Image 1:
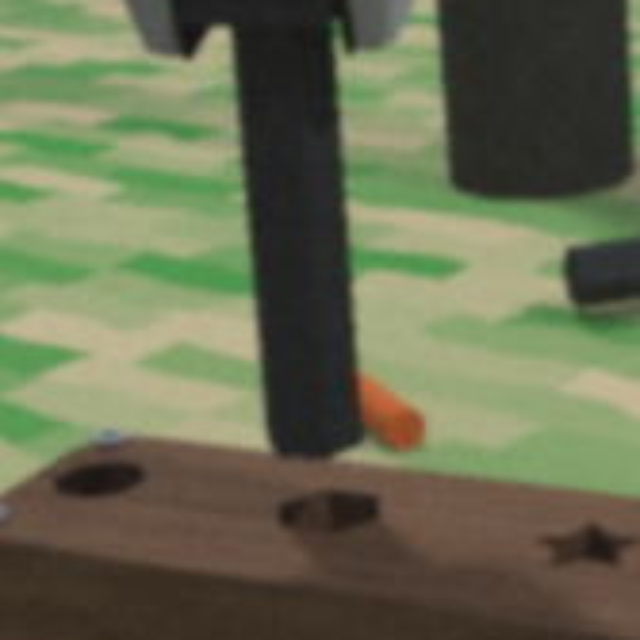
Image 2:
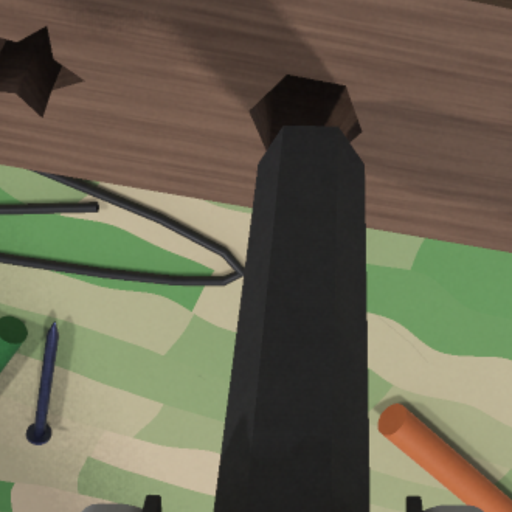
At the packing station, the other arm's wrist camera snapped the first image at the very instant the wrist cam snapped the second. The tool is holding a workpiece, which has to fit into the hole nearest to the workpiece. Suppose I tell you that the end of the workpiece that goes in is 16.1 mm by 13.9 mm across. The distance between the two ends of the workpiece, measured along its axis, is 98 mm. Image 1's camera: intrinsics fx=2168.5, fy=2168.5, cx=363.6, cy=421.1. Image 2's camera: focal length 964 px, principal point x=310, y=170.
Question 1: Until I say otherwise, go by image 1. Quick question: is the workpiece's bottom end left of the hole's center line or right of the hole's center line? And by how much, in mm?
1 mm left
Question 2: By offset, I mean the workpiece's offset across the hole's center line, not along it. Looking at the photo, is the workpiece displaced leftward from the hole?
Yes
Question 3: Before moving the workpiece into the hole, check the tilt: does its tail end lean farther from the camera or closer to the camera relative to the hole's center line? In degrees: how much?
0 deg
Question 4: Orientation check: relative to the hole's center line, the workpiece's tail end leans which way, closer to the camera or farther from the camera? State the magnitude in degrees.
0 deg
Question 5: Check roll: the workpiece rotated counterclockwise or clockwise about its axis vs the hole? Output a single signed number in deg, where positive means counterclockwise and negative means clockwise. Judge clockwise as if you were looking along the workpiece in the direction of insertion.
13
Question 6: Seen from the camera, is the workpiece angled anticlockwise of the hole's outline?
Yes
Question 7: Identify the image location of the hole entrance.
x=329, y=510
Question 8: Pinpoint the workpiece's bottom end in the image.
x=314, y=442
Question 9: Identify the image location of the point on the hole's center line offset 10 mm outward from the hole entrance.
x=323, y=452
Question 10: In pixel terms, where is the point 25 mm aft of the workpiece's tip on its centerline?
x=302, y=290
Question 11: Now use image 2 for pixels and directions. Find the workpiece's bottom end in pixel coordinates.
x=311, y=163
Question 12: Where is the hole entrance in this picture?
x=305, y=121
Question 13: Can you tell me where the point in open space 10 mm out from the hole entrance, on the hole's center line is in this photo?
x=304, y=158
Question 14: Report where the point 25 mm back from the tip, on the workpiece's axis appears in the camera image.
x=304, y=280
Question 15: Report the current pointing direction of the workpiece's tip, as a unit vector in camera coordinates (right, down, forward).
[0.04, -0.61, 0.79]
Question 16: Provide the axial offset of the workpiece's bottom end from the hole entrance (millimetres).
12
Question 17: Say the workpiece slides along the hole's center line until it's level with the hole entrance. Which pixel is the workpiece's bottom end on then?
x=312, y=118
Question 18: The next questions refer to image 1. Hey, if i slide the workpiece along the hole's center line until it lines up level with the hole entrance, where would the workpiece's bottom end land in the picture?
x=321, y=512
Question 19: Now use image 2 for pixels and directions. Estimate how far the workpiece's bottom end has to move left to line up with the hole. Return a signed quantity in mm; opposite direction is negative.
1
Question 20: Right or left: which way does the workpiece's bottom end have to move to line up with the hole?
Left
